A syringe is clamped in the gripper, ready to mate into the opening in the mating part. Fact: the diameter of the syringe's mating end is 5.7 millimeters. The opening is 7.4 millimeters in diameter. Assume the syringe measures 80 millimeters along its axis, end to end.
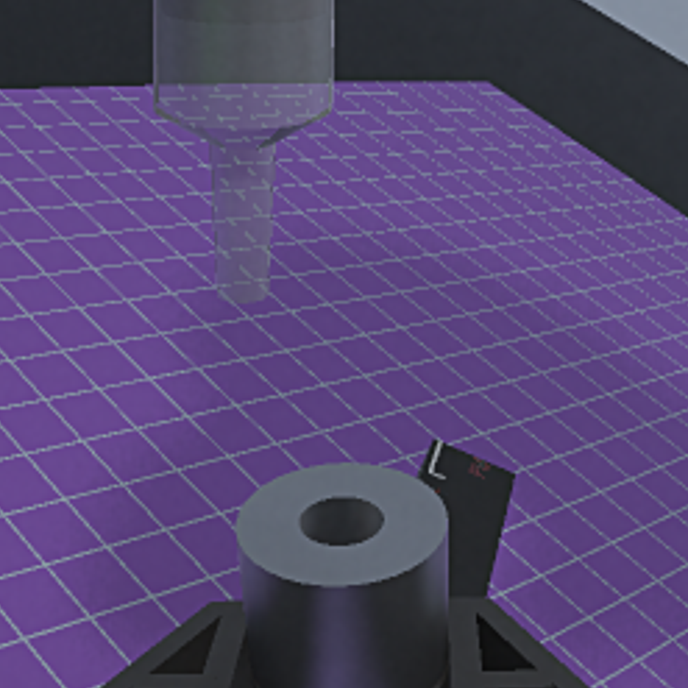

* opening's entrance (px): [341, 520]
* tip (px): [242, 293]
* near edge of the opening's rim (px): [344, 545]
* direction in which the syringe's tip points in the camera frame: [-0.04, 0.93, 0.37]
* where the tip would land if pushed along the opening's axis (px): [255, 443]
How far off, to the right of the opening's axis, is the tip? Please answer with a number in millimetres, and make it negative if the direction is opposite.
-7
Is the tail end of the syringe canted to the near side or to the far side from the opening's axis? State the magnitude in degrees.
5° to the far side
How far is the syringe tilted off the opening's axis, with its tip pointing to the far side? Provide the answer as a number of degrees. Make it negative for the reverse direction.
-5
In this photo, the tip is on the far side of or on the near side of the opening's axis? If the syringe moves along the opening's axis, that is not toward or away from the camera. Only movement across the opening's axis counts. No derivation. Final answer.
far side
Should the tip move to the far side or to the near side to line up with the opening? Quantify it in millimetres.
14 mm to the near side
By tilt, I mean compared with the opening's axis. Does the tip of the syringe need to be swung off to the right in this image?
Yes.
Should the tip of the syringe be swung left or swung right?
It should be swung right.
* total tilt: 6°
